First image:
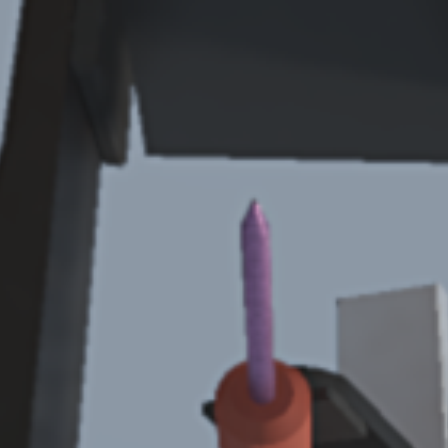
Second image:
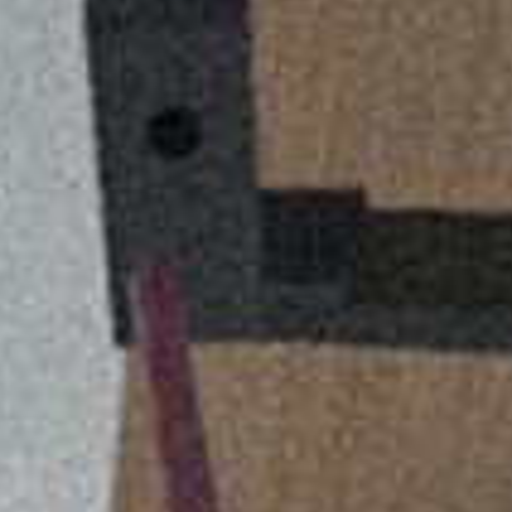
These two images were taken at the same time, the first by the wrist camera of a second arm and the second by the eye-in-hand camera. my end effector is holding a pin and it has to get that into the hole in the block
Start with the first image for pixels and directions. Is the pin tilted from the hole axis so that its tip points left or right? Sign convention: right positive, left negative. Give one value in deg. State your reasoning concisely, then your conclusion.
Tip at (253, 201)
50 mm back along its center line: (263, 432)
If it were straight, that would be at (261, 396)
The difference has a component of 1.1 px right
At about 8.0 px/mm, that's 1.1 / 8.0 = 0.1 mm
Its back end leans asin(0.1 / 50) = 0° that way
=> 0
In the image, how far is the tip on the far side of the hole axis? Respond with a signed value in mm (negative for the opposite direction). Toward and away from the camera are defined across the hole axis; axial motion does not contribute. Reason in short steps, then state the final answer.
The first image: tip at (253, 201), hole at (251, 106)
The second image: tip at (148, 253), hole at (174, 133)
Let g be the gap along the axis, d the offset away from the first image's camera, and s the offset to the right in the first image
s ≈ -0.1 mm
In the first image it looks 9.2 mm out along the axis: 0.55 g - 0.84 d = 9.2
In the second image it looks -1.6 mm across the axis (right is positive): -1.0 d + 0.02 s = -1.6
Solving: g = 19.2 mm, d = 1.6 mm
=> +1.6
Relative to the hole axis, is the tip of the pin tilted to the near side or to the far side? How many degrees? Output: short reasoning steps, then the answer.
Tip at (253, 201)
50 mm back along its center line: (263, 432)
If it were straight, that would be at (261, 396)
The difference has a component of 37.1 px to the near side
At about 7.7 px/mm, that's 37.1 / 7.7 = 4.8 mm
Its back end leans asin(4.8 / 50) = 6° that way, so its tip points to the far side
=> far side, 6°
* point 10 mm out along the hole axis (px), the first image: (253, 166)
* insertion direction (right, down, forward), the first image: [-0.04, -0.57, -0.82]
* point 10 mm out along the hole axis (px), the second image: (173, 194)
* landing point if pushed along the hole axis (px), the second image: (153, 131)
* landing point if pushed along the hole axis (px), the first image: (249, 91)
